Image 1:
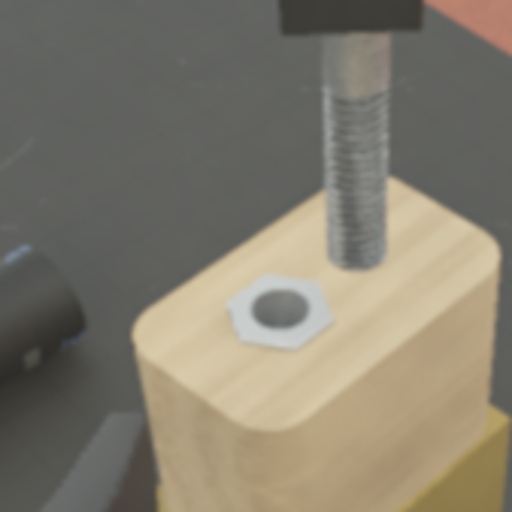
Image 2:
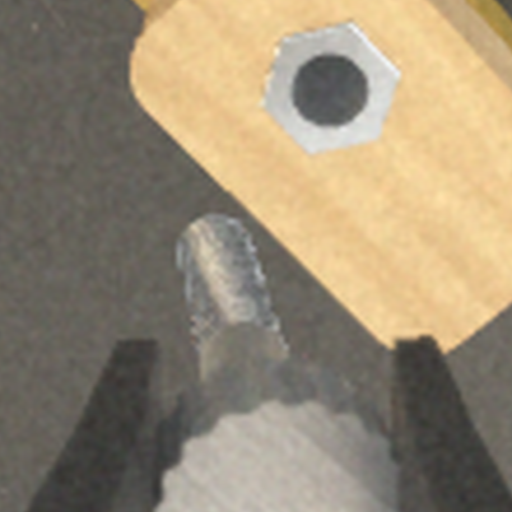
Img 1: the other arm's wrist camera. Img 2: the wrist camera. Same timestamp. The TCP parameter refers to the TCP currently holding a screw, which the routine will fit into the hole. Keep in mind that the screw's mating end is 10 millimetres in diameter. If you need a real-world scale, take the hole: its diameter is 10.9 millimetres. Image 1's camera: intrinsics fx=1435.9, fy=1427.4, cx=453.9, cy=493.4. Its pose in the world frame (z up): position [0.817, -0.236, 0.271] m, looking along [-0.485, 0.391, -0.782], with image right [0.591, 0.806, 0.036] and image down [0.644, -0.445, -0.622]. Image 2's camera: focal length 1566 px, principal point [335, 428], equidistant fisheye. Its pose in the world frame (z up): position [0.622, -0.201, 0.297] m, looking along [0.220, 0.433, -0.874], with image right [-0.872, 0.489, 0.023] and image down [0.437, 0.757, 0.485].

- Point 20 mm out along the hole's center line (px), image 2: [333, 136]
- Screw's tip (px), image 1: [356, 256]
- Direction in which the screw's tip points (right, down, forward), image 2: [-0.17, -0.50, 0.85]
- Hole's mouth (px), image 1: [280, 309]
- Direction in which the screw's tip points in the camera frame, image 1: [-0.04, 0.73, 0.68]
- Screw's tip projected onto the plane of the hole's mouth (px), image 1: [359, 365]
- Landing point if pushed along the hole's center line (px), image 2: [222, 180]

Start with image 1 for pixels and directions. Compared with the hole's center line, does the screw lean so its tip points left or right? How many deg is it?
Left, 1 degree

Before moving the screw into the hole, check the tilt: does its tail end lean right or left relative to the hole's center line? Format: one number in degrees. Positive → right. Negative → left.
1

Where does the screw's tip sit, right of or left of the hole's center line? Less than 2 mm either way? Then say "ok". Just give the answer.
Right

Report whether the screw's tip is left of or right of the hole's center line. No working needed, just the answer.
Right
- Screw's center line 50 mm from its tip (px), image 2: [266, 449]

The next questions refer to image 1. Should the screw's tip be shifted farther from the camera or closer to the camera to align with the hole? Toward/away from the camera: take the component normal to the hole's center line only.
Farther

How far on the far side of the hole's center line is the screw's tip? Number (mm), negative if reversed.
-15

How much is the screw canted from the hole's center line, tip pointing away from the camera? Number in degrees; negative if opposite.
-9

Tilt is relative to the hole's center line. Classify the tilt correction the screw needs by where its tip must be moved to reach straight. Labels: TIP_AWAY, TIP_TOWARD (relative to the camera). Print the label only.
TIP_AWAY
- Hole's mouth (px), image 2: [330, 91]
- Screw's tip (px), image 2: [213, 249]
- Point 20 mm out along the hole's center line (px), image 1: [273, 225]
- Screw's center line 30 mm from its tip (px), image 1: [356, 86]

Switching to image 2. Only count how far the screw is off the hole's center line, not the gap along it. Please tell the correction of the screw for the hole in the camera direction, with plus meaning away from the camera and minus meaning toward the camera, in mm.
-14 mm

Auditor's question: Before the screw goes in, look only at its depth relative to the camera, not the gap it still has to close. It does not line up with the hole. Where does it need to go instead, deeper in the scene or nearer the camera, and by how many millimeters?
Nearer the camera, 14 mm

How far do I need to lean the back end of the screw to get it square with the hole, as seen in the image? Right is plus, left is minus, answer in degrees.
-9°

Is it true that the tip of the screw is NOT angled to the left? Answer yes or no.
no
